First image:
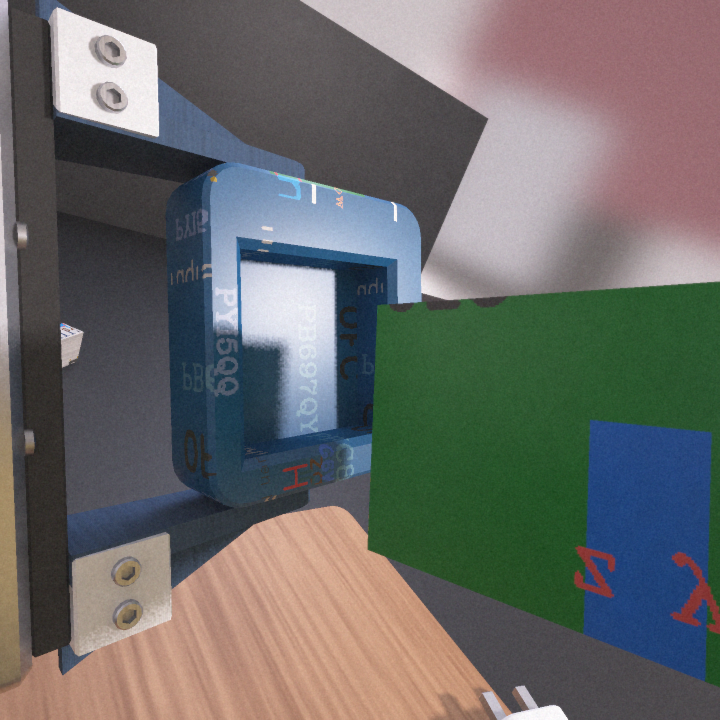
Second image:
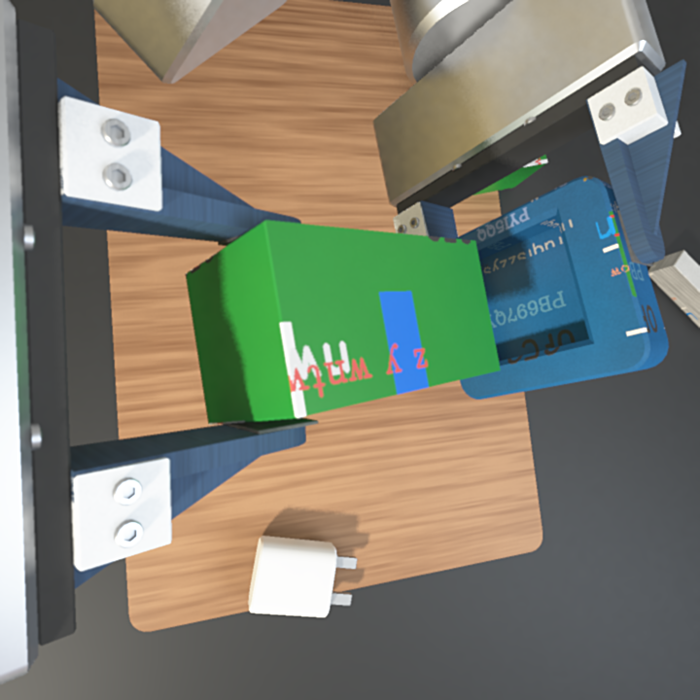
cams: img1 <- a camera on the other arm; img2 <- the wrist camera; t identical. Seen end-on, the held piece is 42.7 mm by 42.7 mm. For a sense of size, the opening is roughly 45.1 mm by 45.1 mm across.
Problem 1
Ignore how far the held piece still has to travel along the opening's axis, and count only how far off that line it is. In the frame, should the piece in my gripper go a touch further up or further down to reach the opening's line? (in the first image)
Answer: up
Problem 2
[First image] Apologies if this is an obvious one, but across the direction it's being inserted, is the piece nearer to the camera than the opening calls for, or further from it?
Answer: further
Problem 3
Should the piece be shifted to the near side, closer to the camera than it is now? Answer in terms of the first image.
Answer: Yes
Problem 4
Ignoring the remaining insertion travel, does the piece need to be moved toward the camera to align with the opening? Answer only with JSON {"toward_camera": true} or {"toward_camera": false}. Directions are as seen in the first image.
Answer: {"toward_camera": true}
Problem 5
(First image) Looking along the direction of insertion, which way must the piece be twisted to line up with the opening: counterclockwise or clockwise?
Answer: counterclockwise
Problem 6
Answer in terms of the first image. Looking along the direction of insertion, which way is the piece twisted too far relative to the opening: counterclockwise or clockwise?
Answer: clockwise
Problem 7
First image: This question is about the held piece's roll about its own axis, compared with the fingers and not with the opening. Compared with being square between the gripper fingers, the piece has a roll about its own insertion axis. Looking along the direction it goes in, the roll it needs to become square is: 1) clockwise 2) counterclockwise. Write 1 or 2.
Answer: 1
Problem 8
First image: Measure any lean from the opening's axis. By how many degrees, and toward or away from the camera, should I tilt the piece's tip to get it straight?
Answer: 3.1 degrees, away from the camera.
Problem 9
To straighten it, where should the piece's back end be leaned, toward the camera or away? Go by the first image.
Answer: It should be leaned toward the camera.
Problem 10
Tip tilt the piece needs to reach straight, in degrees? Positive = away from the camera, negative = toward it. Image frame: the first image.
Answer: +3.1°
